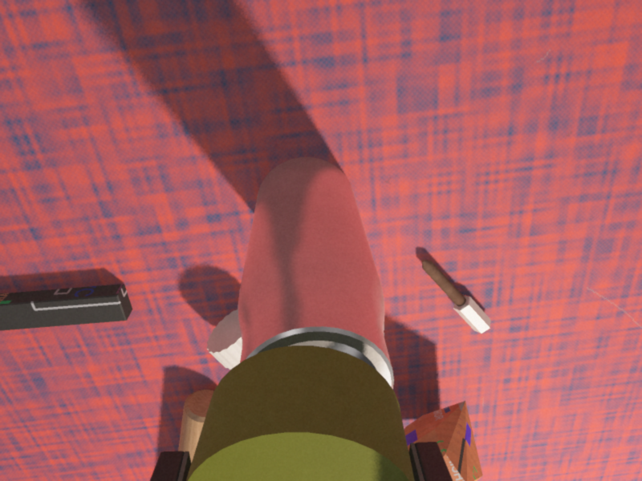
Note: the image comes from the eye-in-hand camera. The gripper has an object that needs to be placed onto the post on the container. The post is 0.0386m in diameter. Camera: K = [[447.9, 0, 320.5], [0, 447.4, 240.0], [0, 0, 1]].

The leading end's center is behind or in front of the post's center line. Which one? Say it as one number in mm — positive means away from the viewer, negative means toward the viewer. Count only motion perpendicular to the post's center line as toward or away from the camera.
0.6

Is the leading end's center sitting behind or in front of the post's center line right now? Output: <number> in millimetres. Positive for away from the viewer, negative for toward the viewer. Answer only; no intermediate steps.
0.6

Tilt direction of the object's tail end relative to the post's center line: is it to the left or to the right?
Left

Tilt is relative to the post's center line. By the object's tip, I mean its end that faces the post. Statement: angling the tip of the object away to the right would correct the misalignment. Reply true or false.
false

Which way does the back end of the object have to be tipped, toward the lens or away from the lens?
Away from the lens

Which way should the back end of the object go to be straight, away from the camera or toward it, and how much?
Away from the camera, 3 degrees.

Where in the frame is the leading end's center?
(304, 421)

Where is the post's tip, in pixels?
(316, 390)

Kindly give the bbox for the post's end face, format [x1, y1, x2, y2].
[239, 331, 390, 440]

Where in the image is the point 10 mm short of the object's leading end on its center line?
(302, 458)

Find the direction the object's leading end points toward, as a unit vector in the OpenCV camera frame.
[0.01, -0.43, 0.90]

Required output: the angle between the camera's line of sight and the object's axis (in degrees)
47 deg

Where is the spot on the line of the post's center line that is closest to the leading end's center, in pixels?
(317, 418)

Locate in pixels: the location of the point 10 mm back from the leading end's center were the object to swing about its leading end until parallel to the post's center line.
(305, 460)

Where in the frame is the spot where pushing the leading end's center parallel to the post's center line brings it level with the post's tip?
(304, 392)
